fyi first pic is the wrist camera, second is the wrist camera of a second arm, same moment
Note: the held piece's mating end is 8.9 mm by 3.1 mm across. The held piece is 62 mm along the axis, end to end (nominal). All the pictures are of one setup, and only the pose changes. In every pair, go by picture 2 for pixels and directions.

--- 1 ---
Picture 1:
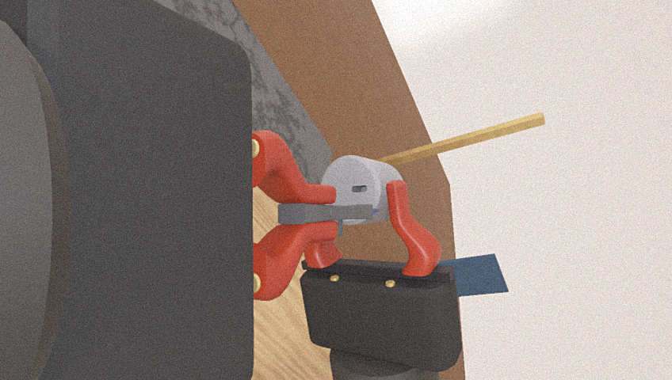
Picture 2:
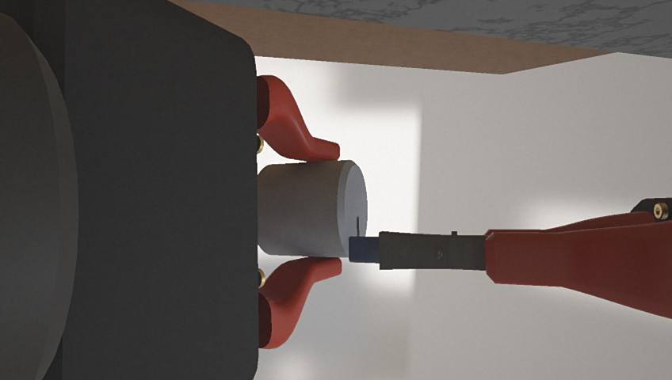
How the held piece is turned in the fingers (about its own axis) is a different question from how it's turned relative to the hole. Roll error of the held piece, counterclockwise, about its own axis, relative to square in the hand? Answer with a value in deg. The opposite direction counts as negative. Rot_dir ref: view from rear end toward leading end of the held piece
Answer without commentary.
0
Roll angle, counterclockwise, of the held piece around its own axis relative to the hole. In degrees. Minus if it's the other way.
0
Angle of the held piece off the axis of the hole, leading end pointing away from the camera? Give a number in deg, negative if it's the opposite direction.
0

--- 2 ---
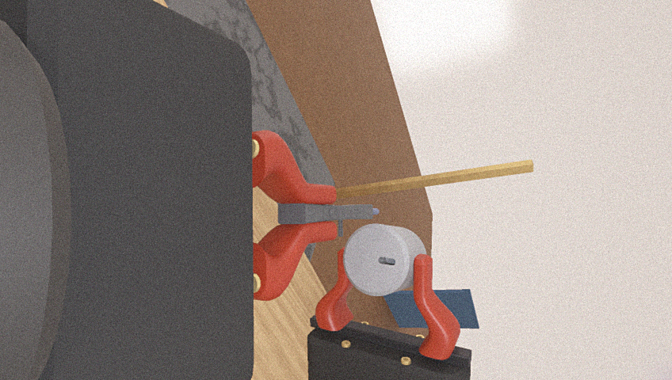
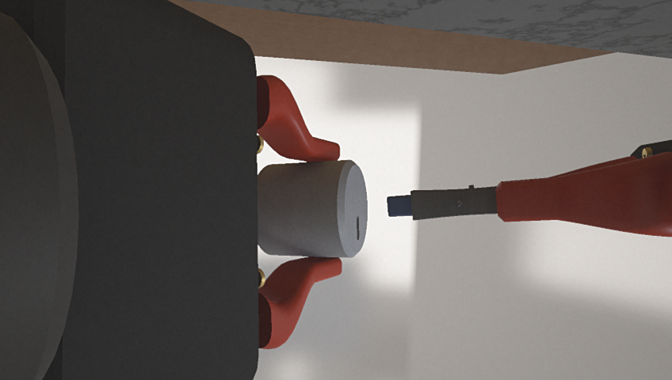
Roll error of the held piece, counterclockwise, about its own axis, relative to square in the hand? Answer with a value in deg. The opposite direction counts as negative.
0
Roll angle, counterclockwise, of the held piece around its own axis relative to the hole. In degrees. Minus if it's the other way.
5
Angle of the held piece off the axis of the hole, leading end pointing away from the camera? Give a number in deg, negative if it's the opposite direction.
6

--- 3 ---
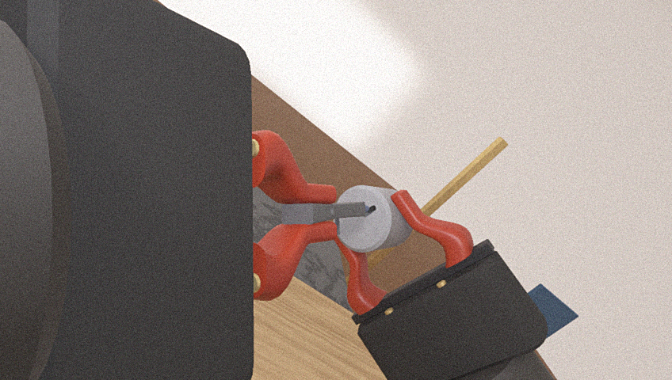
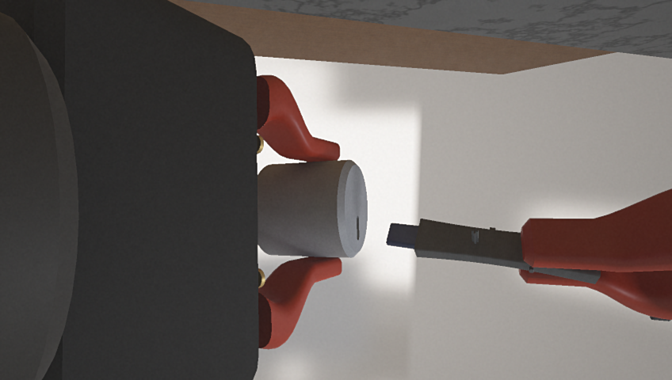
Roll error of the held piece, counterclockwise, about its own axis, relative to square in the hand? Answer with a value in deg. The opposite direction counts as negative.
0
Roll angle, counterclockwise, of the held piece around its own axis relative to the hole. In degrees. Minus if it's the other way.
-31
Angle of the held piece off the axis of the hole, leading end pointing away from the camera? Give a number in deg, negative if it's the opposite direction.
6

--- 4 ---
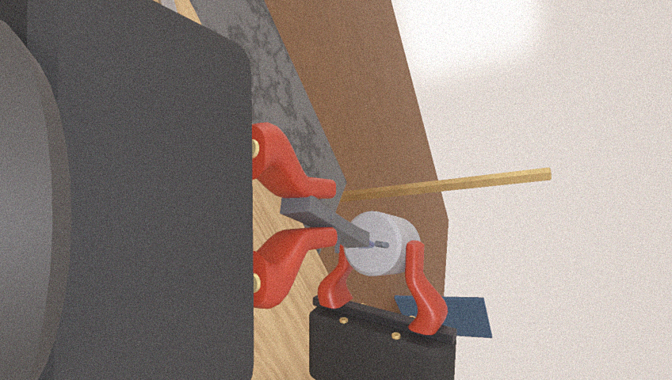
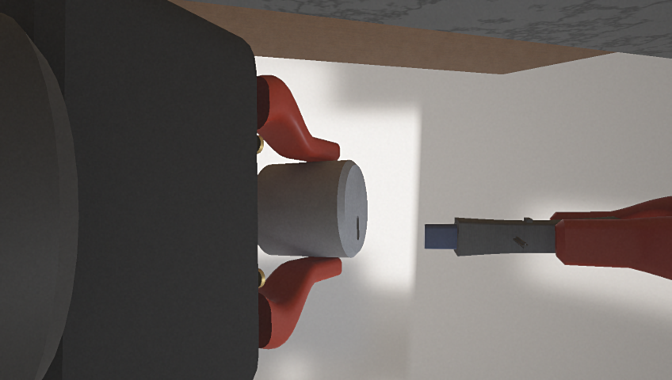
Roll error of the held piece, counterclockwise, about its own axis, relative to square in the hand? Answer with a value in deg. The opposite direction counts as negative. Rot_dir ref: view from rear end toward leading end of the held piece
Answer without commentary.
5
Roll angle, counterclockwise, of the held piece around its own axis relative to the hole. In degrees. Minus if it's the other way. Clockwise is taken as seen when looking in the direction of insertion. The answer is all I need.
12
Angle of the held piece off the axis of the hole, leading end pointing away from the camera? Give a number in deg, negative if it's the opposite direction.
-12

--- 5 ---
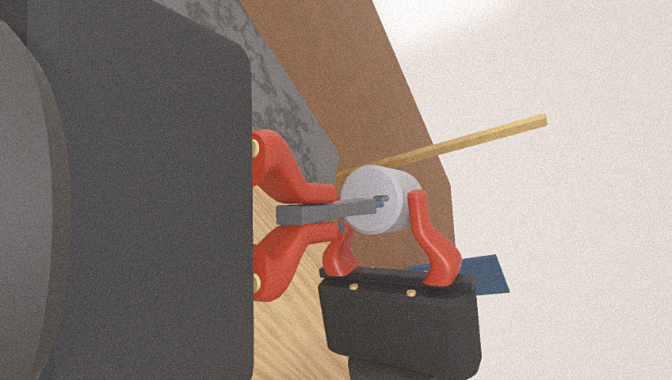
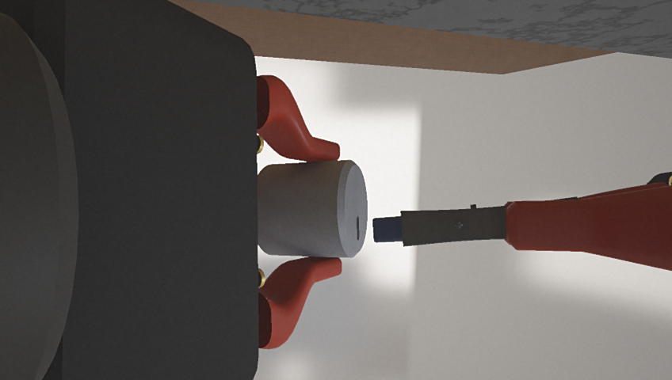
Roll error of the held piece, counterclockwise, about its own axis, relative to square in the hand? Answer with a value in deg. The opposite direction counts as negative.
-3
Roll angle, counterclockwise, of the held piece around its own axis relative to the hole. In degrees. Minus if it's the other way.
-3
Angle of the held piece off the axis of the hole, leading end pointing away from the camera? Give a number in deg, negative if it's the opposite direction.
4
